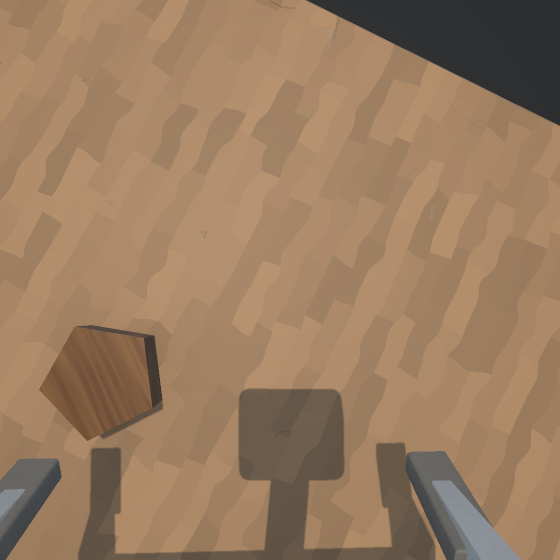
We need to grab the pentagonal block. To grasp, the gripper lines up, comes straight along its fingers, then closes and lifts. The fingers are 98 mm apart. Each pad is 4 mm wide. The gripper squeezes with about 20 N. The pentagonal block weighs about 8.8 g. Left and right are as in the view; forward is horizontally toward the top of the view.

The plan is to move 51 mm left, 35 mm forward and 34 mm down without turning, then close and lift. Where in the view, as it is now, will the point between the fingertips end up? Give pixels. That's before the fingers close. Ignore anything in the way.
(110, 332)

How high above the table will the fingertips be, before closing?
8 mm

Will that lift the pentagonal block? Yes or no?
Yes

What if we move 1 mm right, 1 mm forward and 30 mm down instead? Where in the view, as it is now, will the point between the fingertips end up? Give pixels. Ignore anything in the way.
(245, 427)

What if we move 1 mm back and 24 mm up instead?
(225, 514)

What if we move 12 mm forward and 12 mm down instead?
(239, 410)

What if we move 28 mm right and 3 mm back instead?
(331, 473)
